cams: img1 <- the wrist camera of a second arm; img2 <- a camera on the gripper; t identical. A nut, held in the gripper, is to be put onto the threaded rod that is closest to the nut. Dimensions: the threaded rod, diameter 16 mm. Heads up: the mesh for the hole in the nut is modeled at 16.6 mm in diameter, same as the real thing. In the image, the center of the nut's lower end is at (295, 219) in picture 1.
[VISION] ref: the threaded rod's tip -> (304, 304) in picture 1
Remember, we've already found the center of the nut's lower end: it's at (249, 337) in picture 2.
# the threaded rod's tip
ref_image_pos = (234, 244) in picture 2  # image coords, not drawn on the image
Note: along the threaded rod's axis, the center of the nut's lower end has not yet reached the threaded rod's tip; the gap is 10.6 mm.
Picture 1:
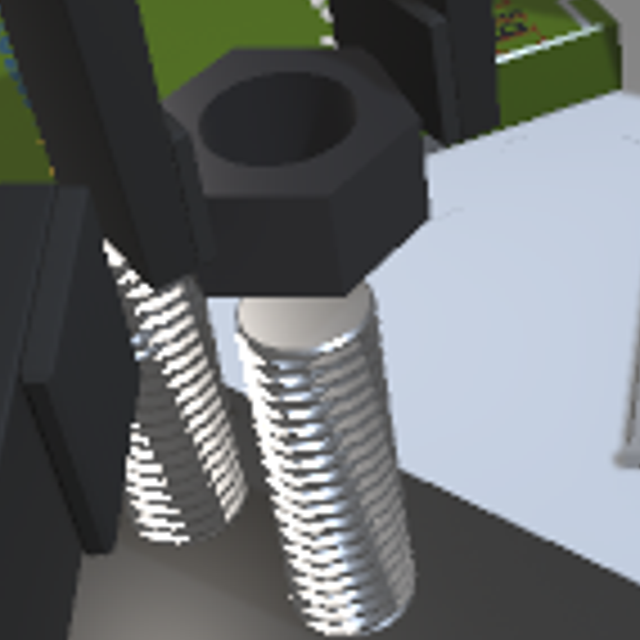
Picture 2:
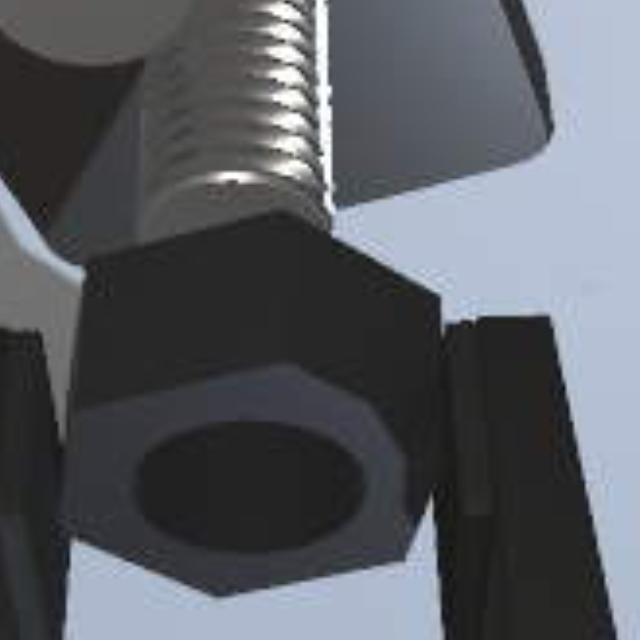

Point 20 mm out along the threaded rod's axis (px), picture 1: (279, 160)
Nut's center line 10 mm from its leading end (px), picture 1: (283, 145)
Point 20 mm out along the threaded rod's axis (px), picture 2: (232, 451)
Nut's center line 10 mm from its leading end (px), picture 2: (249, 448)
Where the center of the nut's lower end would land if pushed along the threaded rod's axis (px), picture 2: (249, 232)
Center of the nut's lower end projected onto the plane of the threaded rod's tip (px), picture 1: (308, 293)
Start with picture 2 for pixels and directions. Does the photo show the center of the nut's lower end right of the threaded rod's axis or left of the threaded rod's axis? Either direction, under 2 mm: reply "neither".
neither
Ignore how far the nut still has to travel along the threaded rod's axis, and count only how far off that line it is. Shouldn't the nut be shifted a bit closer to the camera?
No
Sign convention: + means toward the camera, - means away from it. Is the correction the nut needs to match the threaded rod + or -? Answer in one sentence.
The correction is -.
